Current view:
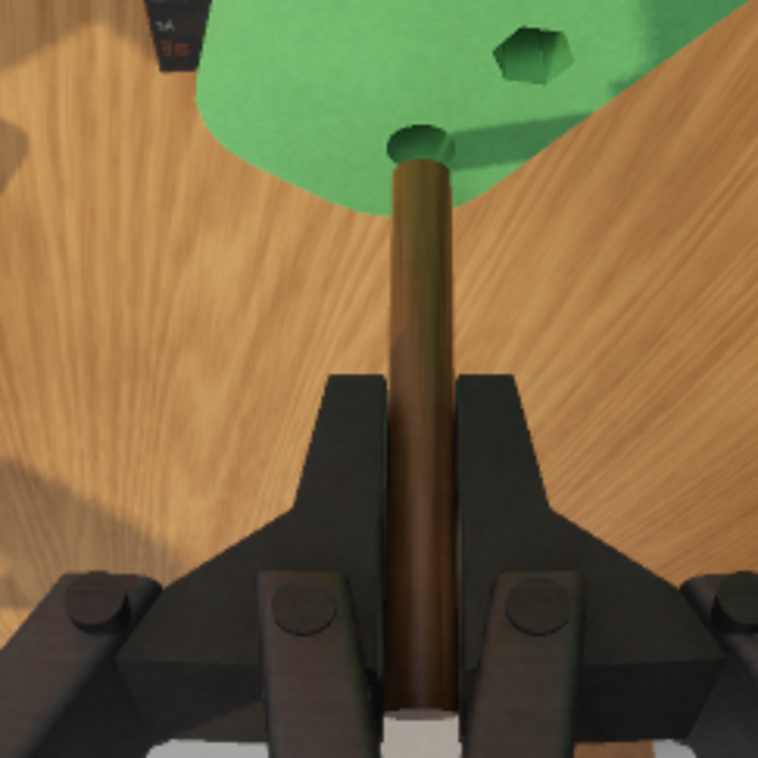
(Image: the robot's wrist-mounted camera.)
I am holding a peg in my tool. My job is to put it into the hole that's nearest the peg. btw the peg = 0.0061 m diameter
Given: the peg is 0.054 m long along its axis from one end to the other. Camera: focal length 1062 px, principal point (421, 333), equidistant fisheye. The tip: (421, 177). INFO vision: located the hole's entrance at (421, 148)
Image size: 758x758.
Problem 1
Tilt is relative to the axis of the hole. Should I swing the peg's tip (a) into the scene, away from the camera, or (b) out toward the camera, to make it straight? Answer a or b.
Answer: a
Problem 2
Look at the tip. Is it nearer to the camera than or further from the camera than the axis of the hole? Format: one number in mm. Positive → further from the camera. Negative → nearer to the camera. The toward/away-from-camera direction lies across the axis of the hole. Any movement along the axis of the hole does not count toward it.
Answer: 1.4
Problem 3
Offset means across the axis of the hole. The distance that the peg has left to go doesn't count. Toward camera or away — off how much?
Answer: 1.4 mm away from the camera.
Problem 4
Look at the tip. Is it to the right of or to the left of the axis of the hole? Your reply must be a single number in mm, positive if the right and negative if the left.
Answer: 0.0
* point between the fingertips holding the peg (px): (421, 428)
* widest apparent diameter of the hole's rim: 70 px
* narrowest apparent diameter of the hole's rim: 46 px
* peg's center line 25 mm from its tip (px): (421, 396)
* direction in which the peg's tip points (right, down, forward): [0.00, -0.87, 0.49]
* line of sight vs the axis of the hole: 48.1°
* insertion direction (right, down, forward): [0.00, -0.85, 0.53]
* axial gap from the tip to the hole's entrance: 2.7 mm
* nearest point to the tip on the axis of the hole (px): (421, 168)
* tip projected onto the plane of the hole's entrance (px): (421, 157)
